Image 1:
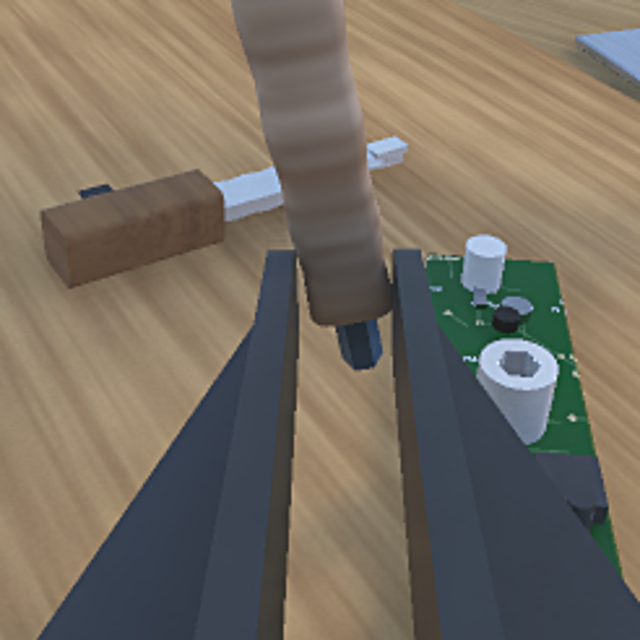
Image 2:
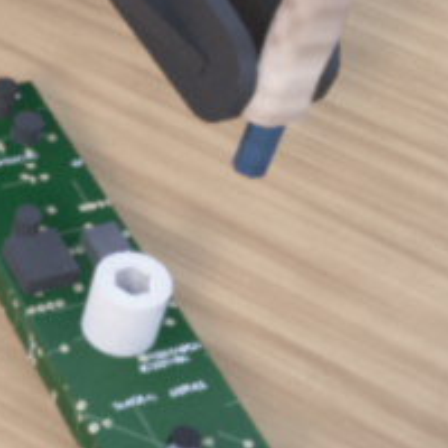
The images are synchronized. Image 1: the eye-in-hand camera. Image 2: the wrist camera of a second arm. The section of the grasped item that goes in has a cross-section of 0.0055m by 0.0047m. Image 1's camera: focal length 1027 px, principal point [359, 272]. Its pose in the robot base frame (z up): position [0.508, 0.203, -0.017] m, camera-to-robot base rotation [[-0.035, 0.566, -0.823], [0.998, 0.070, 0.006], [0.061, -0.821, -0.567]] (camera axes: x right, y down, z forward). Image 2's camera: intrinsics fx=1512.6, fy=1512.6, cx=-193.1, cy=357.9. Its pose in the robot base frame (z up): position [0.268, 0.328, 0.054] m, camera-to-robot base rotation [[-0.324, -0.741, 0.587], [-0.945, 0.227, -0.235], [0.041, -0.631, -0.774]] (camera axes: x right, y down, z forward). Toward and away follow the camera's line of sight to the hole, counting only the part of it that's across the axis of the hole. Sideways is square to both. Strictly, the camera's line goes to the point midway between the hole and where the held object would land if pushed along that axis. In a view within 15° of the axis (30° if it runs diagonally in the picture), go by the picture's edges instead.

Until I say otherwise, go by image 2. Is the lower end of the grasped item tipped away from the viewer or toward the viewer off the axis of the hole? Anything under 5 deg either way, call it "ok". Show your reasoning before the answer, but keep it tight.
Lower end at [247, 170]
20 mm back along its center line: [296, 51]
If it were straight, that would be at [285, 67]
The difference has a component of 21.7 px away from the viewer
At about 4.34 px/mm, that's 21.7 / 4.34 = 5.0 mm
Its back end leans asin(5.0 / 20) = 14° that way, so its lower end points toward the viewer
Answer: Toward

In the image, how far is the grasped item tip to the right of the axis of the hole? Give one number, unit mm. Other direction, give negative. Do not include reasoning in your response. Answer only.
10.6

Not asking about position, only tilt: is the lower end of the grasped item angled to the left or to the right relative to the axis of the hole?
Left

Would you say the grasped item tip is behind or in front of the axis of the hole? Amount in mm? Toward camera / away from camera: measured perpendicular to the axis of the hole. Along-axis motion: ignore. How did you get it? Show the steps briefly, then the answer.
Image 2: lower end at [247, 170], hole at [133, 280]
Image 1: lower end at [363, 356], hole at [519, 363]
Let g be the gap along the axis, d the offset away from image 2's camera, and s the offset to the right in image 2
s ≈ 10.6 mm
In image 2 it looks 20.7 mm out along the axis: 0.7 g + 0.72 d - 0.02 s = 20.7
In image 1 it looks -3.2 mm out along the axis: 0.78 g - 0.54 d + 0.3 s = -3.2
Solving: g = 7.1 mm, d = 22.1 mm
Answer: Behind, 22.1 mm

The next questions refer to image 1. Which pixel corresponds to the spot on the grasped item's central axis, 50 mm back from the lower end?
[291, 20]

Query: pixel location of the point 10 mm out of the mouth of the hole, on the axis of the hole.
[529, 307]

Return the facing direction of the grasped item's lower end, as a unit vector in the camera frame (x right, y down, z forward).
[0.14, 0.72, 0.68]

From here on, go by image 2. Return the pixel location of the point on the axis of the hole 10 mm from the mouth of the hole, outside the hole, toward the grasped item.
[148, 233]

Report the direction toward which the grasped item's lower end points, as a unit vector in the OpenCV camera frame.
[-0.17, 0.77, 0.61]

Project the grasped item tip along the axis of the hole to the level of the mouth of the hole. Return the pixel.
[235, 204]

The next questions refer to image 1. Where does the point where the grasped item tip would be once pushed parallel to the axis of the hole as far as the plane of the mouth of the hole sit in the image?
[359, 398]
